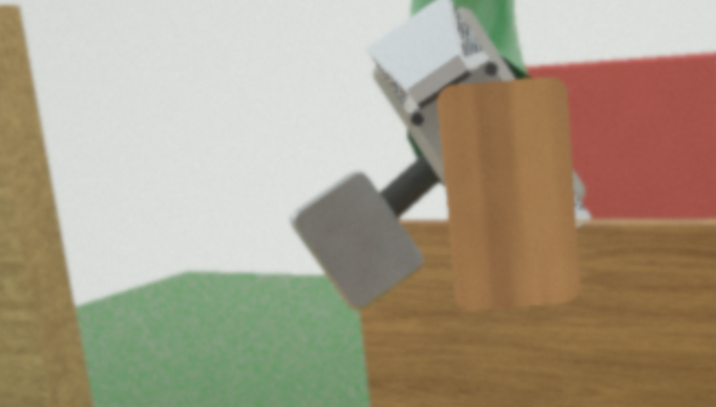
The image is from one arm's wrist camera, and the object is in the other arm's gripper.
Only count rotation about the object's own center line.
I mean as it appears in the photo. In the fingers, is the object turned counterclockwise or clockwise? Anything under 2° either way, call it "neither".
clockwise
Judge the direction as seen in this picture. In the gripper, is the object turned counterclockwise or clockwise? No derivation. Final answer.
clockwise
